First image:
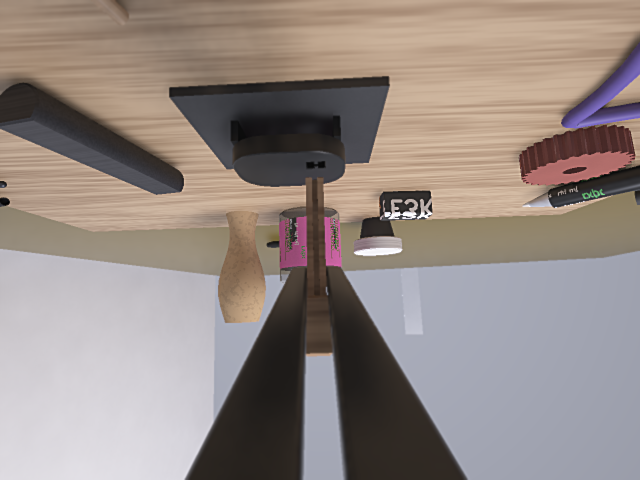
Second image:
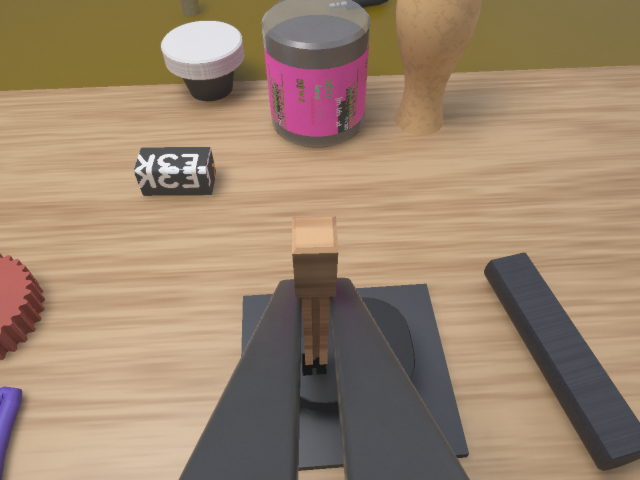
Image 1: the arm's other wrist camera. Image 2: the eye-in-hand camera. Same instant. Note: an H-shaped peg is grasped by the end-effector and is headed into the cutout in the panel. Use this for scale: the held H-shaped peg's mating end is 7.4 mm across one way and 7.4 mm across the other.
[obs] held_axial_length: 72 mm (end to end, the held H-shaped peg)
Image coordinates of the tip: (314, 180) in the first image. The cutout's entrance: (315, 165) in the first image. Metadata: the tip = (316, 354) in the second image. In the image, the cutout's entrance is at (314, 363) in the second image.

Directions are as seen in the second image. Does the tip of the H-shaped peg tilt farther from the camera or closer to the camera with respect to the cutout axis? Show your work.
If it were straight, the H-shaped peg would be seen about 27° from end-on
It's seen about 22° from end-on
Its tail end leans 27 - 22 = 5° closer to the camera, so its tip points farther from the camera
=> farther
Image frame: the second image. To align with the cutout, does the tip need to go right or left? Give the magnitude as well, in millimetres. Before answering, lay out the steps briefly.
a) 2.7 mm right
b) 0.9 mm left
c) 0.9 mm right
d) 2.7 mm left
Tip at (316, 354), cutout at (314, 363)
Gap along the axis ≈ 6.8 mm
Pushed straight in, it lands at (316, 363)
Its miss has a component of 2.4 px right
Scale that way ≈ 2.82 px/mm
Offset = 2.4 / 2.82 = 0.9 mm
=> b
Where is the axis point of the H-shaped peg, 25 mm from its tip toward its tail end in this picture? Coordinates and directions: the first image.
(315, 236)
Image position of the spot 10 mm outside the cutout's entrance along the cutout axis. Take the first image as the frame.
(316, 187)
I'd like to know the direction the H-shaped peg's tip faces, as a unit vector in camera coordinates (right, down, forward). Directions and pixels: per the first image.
[-0.03, -0.97, 0.25]
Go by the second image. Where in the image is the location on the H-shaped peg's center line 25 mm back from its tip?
(315, 322)
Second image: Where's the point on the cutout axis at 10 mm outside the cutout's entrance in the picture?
(313, 350)
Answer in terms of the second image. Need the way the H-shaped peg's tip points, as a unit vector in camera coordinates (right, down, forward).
[0.00, 0.57, 0.82]
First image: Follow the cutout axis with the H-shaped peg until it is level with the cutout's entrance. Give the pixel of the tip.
(314, 165)
